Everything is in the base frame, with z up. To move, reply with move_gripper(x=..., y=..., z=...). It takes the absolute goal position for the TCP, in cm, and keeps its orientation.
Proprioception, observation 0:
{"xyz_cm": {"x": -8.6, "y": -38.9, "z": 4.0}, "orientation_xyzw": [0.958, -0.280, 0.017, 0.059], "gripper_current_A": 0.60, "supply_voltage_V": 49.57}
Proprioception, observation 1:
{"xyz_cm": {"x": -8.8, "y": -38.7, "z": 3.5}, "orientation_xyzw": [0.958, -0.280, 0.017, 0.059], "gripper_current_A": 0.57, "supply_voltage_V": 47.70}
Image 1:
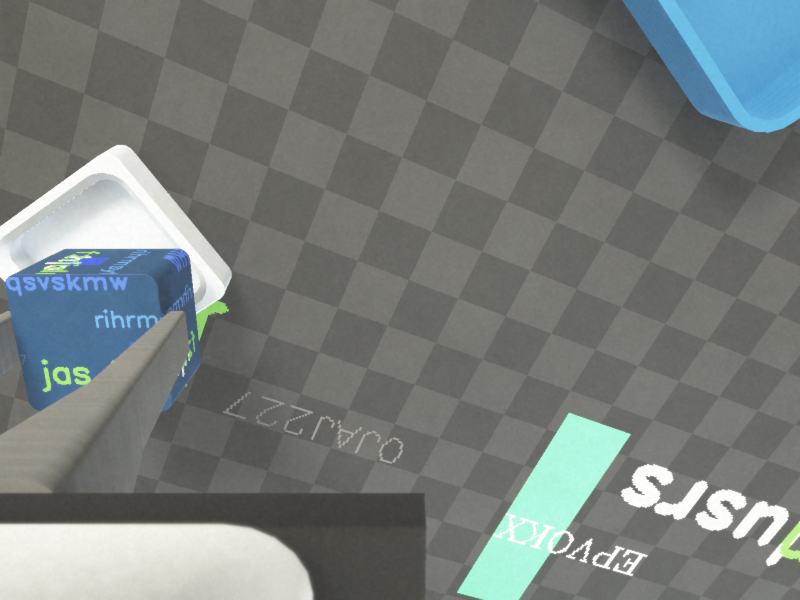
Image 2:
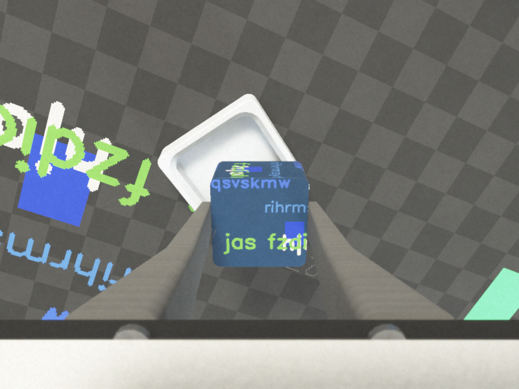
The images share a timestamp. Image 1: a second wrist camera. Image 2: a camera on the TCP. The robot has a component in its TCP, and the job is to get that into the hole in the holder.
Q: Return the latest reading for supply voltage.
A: 47.70 V
